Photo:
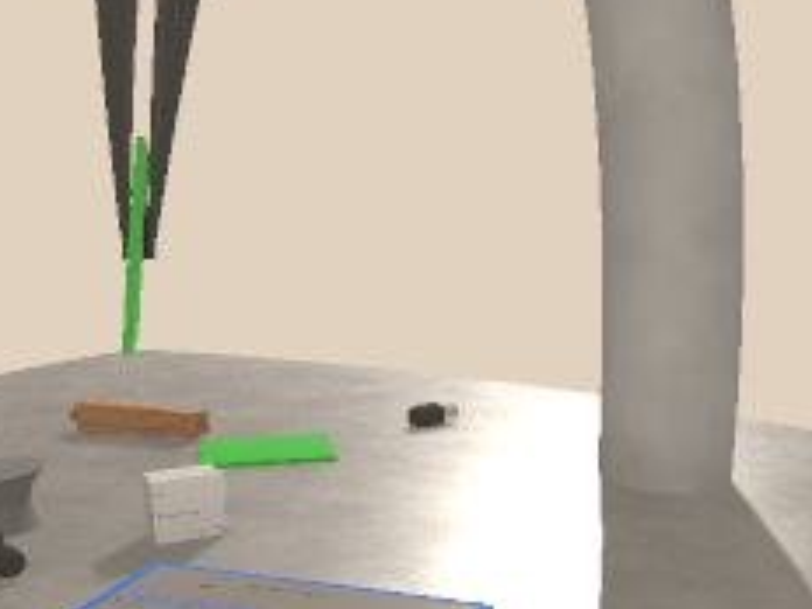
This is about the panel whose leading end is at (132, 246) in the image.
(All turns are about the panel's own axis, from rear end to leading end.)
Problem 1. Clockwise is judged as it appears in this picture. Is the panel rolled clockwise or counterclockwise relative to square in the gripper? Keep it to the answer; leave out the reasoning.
Clockwise

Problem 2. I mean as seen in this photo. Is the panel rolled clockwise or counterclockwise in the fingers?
Clockwise

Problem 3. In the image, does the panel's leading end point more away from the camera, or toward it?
Toward
